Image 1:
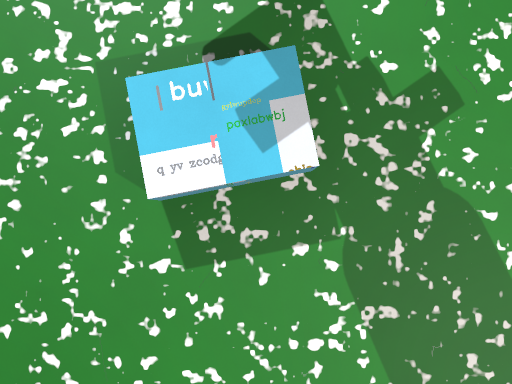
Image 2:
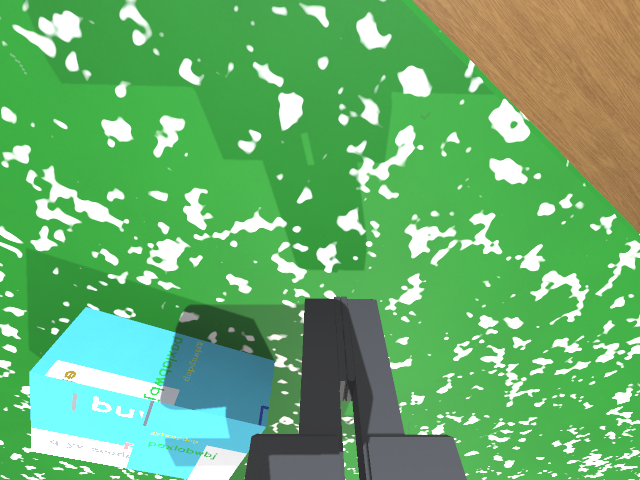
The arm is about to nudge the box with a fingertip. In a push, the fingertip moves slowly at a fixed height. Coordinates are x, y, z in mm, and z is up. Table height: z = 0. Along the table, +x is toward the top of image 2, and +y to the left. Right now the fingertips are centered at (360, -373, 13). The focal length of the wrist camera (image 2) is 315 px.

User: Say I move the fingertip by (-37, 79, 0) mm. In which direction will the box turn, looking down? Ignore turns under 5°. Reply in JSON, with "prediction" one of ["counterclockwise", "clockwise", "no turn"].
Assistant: {"prediction": "counterclockwise"}

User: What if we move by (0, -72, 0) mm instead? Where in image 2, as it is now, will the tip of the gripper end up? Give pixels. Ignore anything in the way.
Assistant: (531, 305)

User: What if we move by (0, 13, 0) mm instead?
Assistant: (305, 307)

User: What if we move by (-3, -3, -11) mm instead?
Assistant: (344, 292)
